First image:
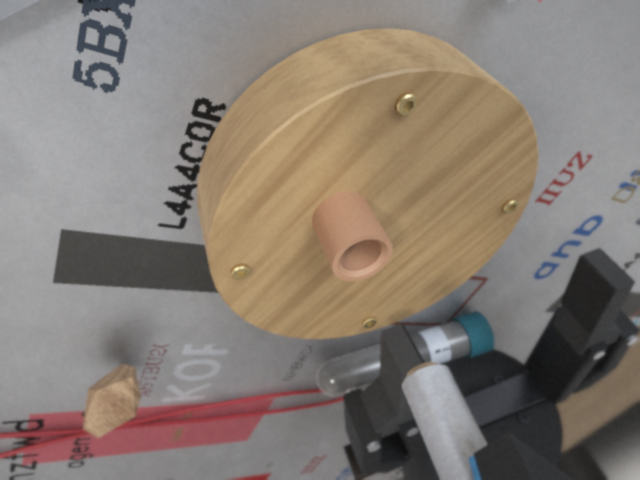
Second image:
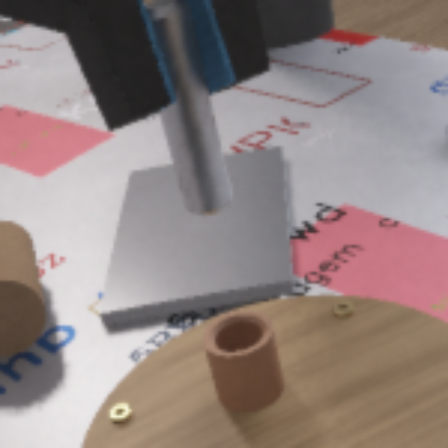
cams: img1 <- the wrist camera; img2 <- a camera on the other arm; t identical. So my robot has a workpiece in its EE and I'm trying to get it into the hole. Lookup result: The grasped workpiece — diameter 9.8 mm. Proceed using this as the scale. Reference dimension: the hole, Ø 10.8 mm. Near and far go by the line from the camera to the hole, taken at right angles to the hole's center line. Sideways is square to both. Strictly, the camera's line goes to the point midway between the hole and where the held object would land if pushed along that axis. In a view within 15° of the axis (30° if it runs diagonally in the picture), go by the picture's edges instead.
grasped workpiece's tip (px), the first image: (422, 371)
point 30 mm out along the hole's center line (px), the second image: (211, 214)
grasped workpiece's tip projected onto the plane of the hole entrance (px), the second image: (238, 332)
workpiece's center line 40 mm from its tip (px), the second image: (163, 16)
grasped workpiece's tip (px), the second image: (210, 207)

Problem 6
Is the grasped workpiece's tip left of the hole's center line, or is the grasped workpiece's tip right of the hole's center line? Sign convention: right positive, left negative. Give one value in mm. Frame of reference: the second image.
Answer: 0.1
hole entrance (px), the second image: (237, 332)
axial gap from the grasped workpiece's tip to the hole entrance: 31.7 mm
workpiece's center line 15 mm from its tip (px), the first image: (456, 446)
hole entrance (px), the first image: (362, 258)
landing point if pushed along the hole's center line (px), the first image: (363, 258)
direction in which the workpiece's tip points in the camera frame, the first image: [-0.26, -0.69, 0.67]
